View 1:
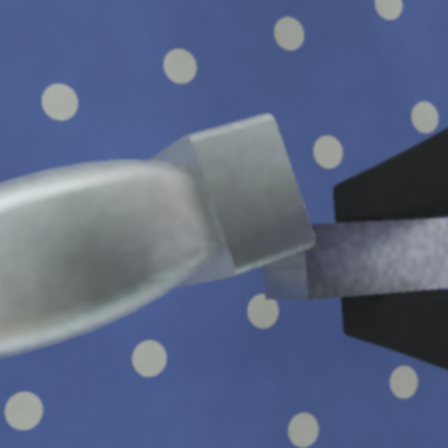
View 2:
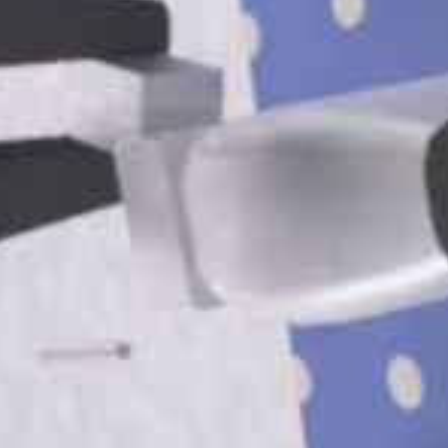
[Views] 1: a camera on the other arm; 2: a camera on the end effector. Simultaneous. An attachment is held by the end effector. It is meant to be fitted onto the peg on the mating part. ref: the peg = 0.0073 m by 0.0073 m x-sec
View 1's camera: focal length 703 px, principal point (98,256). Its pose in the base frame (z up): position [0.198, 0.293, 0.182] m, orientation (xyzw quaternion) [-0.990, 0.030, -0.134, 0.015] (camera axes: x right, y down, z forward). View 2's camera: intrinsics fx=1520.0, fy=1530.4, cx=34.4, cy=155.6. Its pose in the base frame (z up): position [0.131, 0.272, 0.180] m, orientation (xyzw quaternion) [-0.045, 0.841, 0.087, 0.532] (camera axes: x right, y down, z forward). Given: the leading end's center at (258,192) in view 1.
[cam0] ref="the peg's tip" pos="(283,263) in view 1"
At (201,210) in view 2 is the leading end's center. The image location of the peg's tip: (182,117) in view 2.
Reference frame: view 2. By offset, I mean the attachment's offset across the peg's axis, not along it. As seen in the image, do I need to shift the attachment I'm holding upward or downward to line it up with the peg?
upward
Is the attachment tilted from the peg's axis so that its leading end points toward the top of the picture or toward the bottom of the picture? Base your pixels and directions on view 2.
Down
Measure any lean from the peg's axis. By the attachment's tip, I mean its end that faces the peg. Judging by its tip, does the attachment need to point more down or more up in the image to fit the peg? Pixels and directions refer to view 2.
up
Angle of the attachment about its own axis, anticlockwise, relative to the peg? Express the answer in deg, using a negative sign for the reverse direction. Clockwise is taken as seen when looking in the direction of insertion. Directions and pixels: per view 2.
5
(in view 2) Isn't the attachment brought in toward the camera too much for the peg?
No
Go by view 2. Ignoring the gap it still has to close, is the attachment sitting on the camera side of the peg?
No
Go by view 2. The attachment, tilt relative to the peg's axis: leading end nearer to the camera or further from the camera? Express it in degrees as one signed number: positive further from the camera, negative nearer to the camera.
6
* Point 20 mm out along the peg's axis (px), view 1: (97,275)
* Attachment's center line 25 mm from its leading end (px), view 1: (30,265)
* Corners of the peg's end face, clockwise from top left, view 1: (260,230), (302,224), (308,300), (265,299)
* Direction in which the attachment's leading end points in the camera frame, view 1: [0.89, -0.29, 0.35]
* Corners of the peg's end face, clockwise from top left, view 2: (140,75), (223,68), (223,158), (141,166)
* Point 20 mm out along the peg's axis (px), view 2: (312,162)
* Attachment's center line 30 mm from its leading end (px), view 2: (413,194)
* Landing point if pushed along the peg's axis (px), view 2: (191,206)
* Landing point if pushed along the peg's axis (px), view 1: (273,192)
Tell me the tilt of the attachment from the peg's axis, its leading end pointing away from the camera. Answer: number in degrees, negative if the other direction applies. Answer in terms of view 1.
1
